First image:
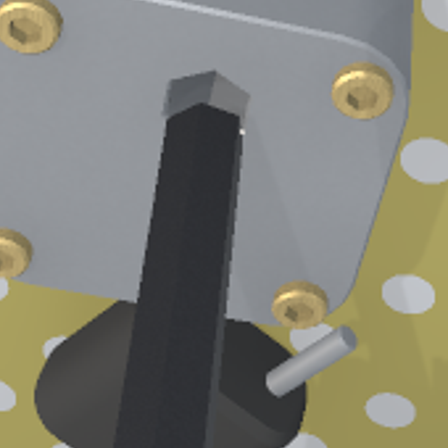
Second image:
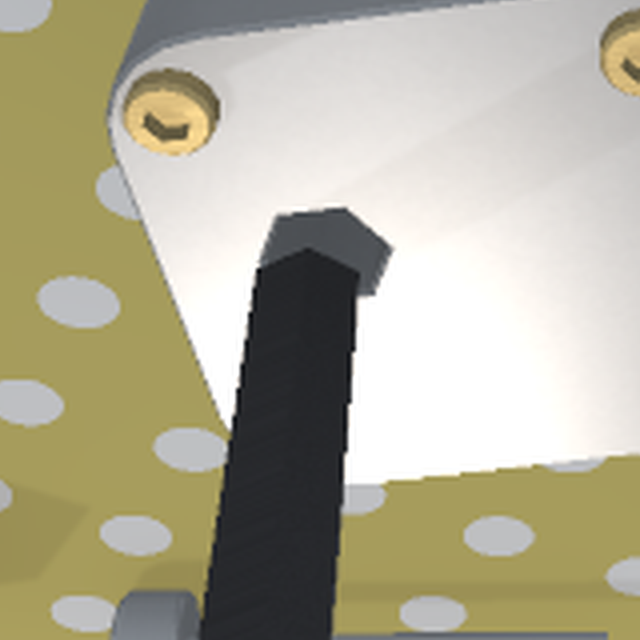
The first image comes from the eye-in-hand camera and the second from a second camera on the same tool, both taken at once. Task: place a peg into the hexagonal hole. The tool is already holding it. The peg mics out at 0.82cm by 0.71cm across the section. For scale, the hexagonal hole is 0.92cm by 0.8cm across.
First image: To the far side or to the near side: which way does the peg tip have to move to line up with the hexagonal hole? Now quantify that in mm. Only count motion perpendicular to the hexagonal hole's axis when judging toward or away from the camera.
far side, 0.6 mm
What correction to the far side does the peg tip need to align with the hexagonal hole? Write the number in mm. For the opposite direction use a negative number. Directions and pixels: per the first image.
0.6
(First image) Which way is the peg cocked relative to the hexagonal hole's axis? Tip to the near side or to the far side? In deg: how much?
near side, 6°
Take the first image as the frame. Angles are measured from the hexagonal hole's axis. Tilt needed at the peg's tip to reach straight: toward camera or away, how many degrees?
Away, 6°
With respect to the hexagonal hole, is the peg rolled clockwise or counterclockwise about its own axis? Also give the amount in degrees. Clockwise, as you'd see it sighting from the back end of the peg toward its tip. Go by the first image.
counterclockwise, 15°
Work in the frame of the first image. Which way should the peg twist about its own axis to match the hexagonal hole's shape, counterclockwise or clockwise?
clockwise
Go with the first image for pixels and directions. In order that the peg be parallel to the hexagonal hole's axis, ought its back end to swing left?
yes
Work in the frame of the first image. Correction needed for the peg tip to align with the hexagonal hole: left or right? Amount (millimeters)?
left, 0.4 mm
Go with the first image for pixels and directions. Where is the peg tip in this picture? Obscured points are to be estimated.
(205, 128)
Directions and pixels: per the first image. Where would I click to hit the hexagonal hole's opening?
(207, 107)
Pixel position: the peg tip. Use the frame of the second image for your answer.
(307, 292)
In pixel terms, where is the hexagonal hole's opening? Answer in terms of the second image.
(325, 256)
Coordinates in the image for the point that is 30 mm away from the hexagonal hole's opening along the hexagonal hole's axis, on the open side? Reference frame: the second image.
(246, 616)
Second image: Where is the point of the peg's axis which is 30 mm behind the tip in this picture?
(267, 637)
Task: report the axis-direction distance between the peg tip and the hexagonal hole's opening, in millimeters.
3.9 mm
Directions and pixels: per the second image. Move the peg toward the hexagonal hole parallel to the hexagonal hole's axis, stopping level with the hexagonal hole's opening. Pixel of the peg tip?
(316, 253)
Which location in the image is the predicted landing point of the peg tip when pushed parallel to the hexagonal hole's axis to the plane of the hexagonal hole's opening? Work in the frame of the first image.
(211, 103)
